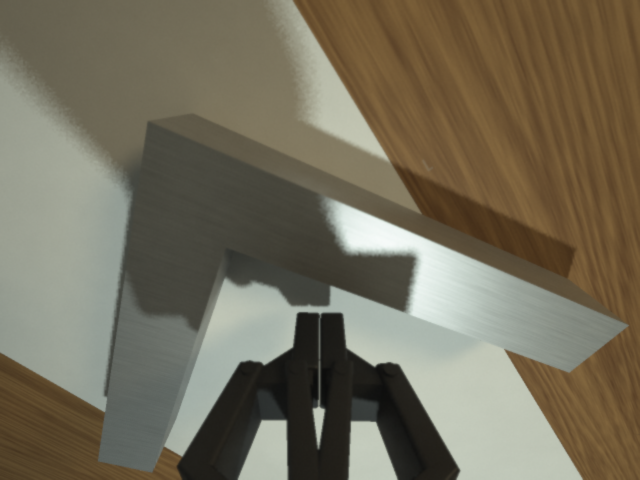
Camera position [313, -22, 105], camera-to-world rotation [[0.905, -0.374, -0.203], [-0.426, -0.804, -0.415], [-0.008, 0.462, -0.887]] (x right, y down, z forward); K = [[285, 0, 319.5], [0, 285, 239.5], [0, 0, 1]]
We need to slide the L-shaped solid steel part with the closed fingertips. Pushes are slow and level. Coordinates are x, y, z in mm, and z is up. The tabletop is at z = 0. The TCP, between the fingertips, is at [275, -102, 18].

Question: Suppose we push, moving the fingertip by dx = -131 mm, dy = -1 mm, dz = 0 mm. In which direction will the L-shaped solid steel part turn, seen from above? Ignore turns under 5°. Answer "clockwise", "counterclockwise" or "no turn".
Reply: clockwise
